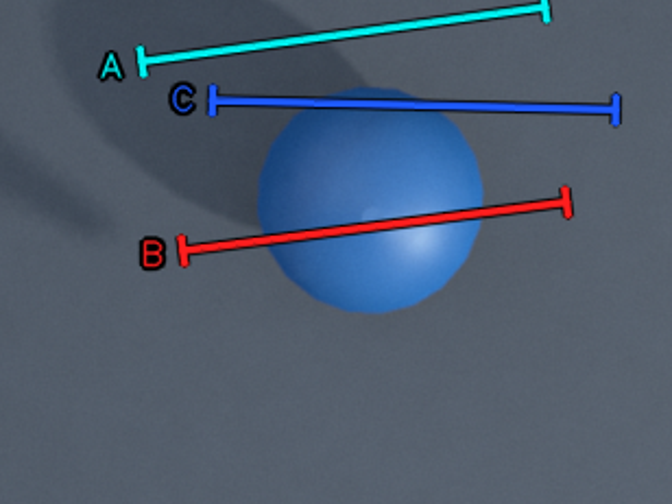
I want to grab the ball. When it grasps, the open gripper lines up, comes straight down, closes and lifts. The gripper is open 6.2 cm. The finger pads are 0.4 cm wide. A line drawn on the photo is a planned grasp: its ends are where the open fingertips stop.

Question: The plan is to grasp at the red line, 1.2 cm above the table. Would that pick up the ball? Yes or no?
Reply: Yes
